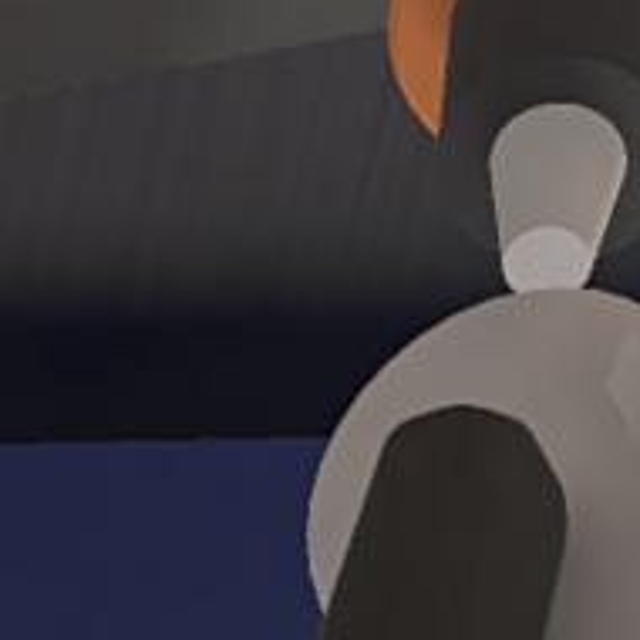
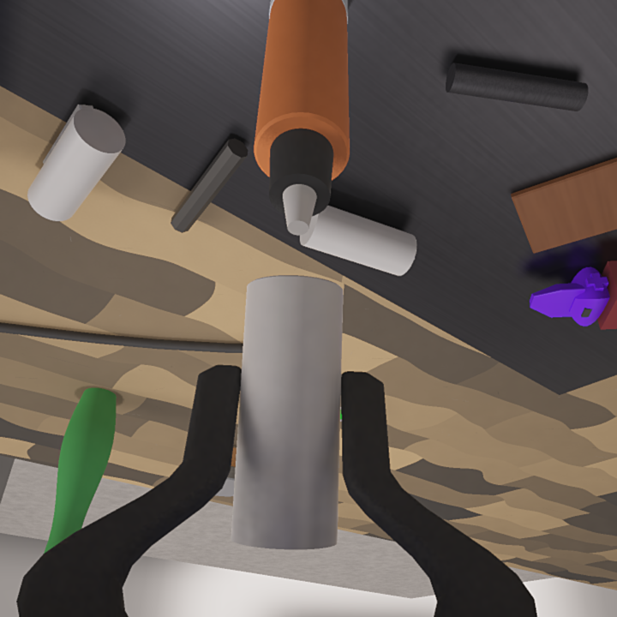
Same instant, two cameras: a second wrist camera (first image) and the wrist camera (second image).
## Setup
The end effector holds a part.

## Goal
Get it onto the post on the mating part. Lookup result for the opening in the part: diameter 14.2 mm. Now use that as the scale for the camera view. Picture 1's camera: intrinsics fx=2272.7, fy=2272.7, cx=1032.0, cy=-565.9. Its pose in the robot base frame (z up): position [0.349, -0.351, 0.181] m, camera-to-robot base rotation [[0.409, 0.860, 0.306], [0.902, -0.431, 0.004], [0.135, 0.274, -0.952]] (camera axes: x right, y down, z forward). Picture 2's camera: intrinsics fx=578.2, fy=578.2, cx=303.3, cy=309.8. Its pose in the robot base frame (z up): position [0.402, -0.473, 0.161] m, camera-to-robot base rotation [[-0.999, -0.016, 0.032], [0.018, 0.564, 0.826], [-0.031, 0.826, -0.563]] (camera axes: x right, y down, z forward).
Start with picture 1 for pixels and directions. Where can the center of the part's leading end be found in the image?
(519, 484)
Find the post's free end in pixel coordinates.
(547, 264)
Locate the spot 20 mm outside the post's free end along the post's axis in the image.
(512, 576)
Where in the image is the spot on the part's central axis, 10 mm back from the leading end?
(586, 621)
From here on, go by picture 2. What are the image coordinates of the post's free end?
(298, 228)
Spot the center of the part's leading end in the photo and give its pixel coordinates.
(295, 288)
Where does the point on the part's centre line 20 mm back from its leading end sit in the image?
(290, 400)
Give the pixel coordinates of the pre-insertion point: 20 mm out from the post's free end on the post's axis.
(293, 313)
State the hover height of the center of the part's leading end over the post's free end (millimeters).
15
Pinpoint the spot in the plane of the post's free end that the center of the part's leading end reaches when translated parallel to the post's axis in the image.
(298, 227)
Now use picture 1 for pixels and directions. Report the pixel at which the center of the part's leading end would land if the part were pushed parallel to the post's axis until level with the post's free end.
(543, 265)
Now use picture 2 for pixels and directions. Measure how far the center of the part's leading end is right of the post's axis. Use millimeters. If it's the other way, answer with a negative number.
0
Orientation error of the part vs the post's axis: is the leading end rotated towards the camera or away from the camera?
towards
